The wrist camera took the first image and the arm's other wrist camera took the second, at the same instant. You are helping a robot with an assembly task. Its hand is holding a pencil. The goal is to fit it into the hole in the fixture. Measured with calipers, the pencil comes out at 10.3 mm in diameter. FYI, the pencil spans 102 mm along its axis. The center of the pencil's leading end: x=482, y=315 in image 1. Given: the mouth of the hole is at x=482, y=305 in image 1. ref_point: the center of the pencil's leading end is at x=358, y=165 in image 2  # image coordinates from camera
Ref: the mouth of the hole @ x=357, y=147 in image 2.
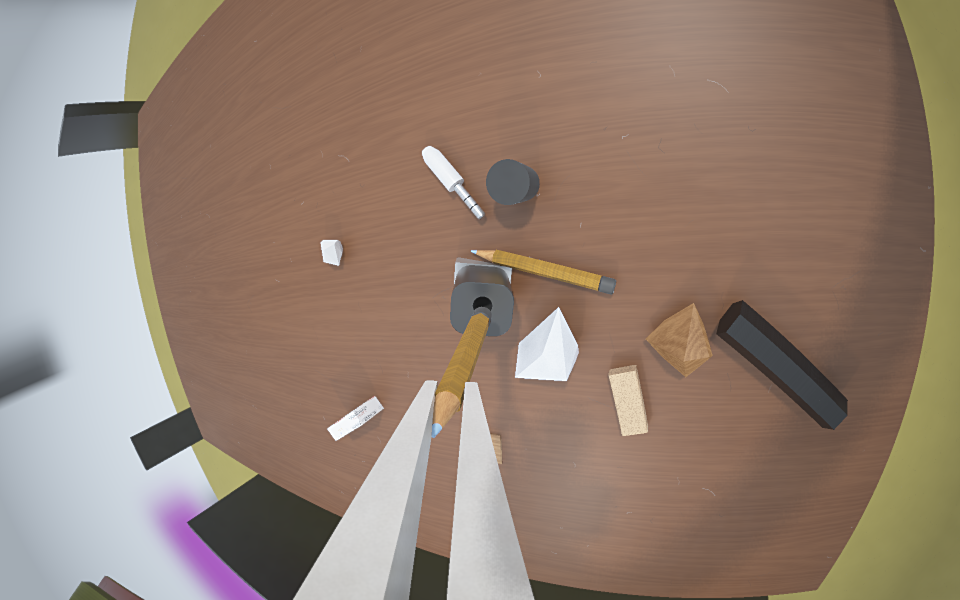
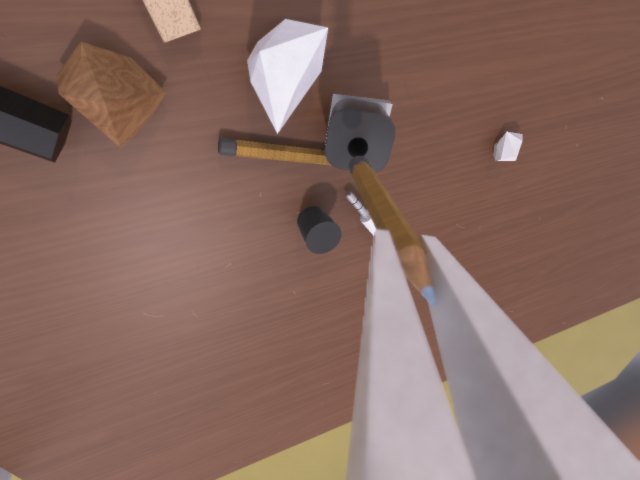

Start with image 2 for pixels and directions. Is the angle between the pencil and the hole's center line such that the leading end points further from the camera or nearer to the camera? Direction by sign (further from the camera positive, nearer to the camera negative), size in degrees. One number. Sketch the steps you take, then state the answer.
Leading end at x=358, y=165
50 mm back along its center line: x=381, y=207
If it were straight, that would be at x=362, y=206
The difference has a component of 3.9 px further from the camera
At about 2.43 px/mm, that's 3.9 / 2.43 = 1.6 mm
Its back end leans asin(1.6 / 50) = 2° that way, so its leading end points nearer to the camera
Answer: -2

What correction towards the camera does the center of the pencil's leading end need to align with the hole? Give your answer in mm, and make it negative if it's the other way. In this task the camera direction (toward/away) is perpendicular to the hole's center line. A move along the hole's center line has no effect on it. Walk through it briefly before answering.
Image 2: leading end at x=358, y=165, hole at x=357, y=147
Image 1: leading end at x=482, y=315, hole at x=482, y=305
Let g be the gap along the axis, d the offset away from image 2's camera, and s the offset to the right in image 2
s ≈ -0.7 mm
In image 2 it looks 8.5 mm out along the axis: 0.25 g + 0.97 d + 0.01 s = 8.5
In image 1 it looks 5.0 mm out along the axis: 0.33 g - 0.92 d + 0.21 s = 5.0
Solving: g = 23.3 mm, d = 2.8 mm
Answer: +2.8

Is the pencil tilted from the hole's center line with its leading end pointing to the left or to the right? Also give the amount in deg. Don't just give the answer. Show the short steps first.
Leading end at x=358, y=165
50 mm back along its center line: x=381, y=207
If it were straight, that would be at x=362, y=206
The difference has a component of 19.3 px to the right
At about 2.72 px/mm, that's 19.3 / 2.72 = 7.1 mm
Its back end leans asin(7.1 / 50) = 8° that way, so its leading end points to the left
Answer: left, 8°
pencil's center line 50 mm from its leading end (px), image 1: x=465, y=357
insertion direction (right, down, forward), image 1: [0.00, -0.31, 0.95]
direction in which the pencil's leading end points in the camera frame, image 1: [0.15, -0.31, 0.94]
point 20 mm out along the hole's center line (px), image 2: x=358, y=158
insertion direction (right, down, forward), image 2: [0.07, -0.51, 0.86]
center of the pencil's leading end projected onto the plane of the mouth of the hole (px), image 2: x=357, y=152
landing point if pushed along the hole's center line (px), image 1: x=482, y=301
